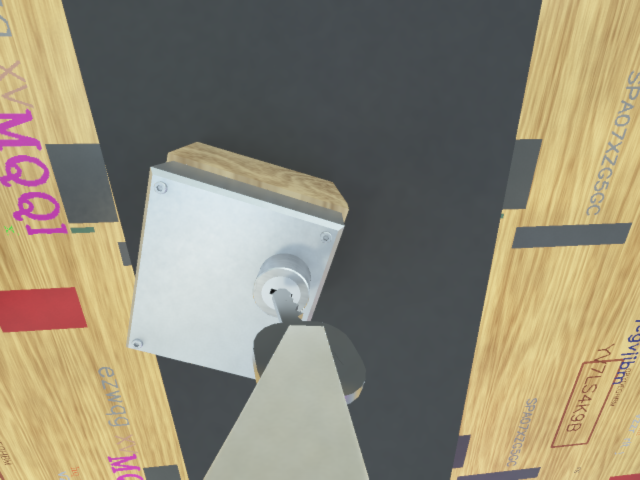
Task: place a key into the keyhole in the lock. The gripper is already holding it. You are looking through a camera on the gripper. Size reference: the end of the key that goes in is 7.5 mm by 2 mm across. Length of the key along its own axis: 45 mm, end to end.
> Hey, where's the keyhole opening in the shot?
(281, 293)
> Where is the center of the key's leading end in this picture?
(281, 291)
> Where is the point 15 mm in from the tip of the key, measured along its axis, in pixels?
(292, 318)
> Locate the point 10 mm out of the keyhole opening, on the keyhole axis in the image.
(277, 309)
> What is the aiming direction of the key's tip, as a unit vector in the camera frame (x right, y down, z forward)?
[-0.31, -0.41, 0.86]
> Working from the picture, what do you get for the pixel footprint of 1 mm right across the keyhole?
2.9
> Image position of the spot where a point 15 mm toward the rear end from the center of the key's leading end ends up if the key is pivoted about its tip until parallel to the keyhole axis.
(275, 316)
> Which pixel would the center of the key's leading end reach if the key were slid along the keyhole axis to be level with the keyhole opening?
(282, 285)
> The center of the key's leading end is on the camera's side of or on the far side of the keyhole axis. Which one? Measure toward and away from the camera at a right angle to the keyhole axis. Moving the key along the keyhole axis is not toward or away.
Camera's side
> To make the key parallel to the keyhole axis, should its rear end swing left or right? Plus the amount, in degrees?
Left, 18.9°
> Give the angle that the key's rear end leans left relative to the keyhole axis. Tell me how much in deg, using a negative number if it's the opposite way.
-18.9
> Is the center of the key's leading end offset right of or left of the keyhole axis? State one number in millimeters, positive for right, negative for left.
0.0
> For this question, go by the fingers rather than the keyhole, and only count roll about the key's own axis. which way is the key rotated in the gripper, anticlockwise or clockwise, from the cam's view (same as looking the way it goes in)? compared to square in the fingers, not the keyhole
clockwise
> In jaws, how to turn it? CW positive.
-7.9°
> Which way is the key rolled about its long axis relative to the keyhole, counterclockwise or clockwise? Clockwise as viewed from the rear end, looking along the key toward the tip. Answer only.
Counterclockwise
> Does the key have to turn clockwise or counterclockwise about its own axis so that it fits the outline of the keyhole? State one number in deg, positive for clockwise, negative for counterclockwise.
7.5
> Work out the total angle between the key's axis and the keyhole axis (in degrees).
18.9°
